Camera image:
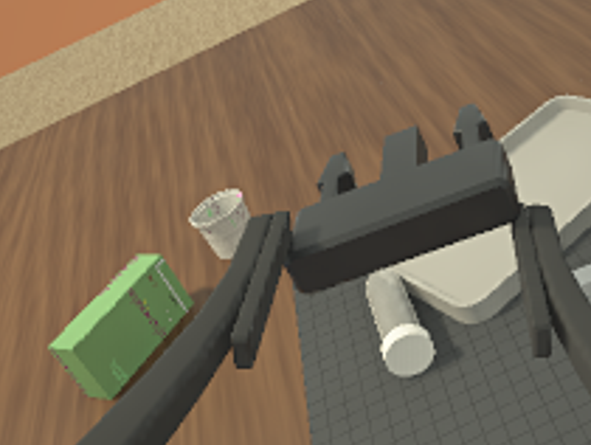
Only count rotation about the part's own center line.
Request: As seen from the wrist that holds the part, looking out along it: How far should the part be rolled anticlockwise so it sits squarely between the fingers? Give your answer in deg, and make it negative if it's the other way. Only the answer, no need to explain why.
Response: -19.8
